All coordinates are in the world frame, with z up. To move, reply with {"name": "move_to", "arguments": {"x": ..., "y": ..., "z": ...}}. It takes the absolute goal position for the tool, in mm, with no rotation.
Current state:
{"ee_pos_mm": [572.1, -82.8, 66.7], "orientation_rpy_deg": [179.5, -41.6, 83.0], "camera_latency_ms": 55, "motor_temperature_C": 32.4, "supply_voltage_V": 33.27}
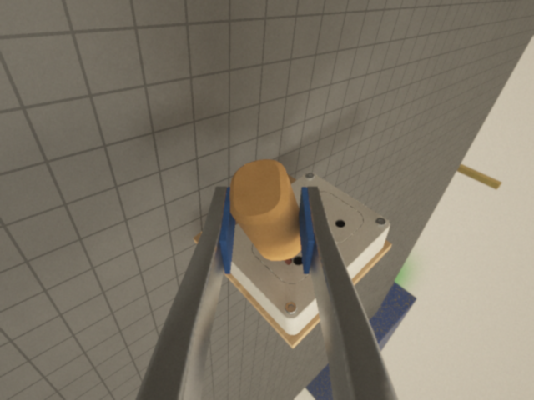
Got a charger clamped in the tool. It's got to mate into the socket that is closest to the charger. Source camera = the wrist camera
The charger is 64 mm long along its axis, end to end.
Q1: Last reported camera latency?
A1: 55 ms
